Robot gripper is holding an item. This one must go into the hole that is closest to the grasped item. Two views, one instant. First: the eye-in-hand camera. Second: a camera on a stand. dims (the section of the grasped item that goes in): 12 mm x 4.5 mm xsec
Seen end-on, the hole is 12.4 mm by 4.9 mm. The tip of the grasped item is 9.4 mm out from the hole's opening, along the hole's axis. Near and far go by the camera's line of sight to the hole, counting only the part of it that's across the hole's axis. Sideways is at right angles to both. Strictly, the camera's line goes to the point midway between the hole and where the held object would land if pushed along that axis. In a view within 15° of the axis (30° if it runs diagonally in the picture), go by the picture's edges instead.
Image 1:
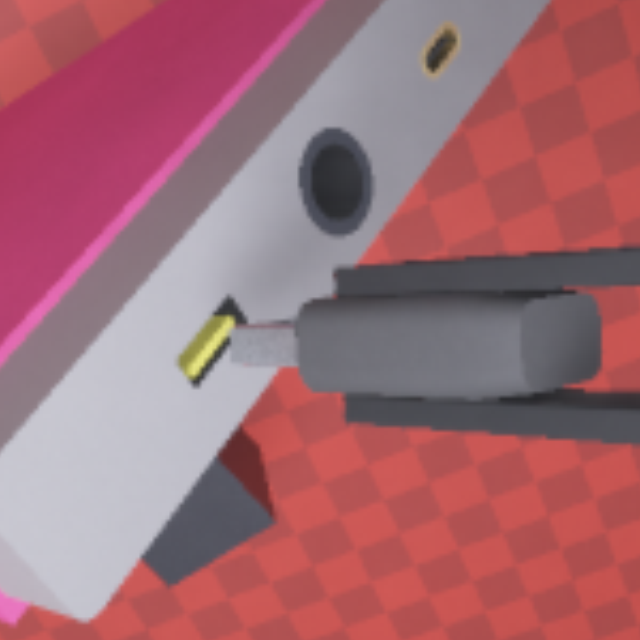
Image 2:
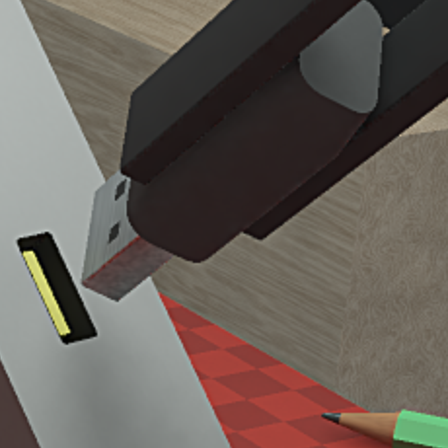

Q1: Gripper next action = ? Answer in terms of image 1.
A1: Twist the item 37 degrees counterclockwise, as seen from its rear end. Then slide it straight in.
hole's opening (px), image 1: (212, 340)
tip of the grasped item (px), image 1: (266, 340)
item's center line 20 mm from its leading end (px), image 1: (401, 341)
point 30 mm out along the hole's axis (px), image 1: (407, 340)
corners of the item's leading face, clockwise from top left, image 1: (227, 326), (300, 317), (303, 354), (230, 365)
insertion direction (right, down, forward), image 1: [-0.61, 0.00, 0.79]
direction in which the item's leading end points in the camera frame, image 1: [-0.60, 0.00, 0.80]
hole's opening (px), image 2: (56, 287)
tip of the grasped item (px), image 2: (105, 246)
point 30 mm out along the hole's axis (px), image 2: (223, 147)
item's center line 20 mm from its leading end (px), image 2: (220, 148)
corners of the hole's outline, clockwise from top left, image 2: (14, 239), (50, 231), (98, 336), (63, 345)
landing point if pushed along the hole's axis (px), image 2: (56, 287)
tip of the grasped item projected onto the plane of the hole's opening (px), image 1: (212, 340)
